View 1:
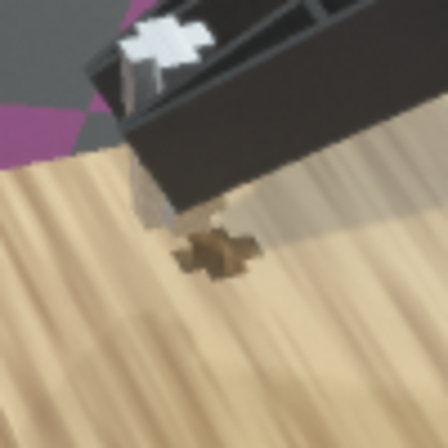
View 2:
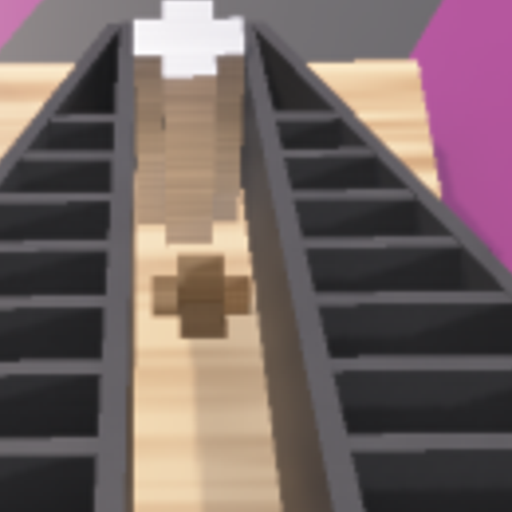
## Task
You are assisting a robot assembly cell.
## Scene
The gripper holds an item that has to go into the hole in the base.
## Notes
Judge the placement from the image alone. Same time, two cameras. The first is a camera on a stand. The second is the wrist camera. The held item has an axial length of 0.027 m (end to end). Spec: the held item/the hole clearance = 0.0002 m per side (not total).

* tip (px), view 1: [179, 210]
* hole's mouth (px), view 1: [217, 253]
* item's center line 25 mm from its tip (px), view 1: [167, 53]
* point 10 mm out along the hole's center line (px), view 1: [216, 192]
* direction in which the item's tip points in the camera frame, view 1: [0.01, 0.86, 0.52]
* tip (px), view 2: [187, 205]
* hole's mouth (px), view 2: [202, 295]
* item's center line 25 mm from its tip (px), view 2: [188, 49]
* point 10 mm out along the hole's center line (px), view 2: [203, 244]
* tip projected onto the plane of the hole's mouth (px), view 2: [187, 254]
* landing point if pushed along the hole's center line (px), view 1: [181, 269]

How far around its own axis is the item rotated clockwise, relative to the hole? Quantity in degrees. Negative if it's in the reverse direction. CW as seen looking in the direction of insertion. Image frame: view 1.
0

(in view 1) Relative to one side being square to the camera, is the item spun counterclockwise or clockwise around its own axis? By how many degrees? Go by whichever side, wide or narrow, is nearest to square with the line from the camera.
counterclockwise, 16°

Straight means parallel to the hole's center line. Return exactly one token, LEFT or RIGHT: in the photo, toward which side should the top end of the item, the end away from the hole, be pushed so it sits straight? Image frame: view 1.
RIGHT

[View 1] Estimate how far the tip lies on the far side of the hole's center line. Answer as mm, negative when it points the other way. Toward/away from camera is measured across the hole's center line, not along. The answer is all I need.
-3.3

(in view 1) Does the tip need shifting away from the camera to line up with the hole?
yes
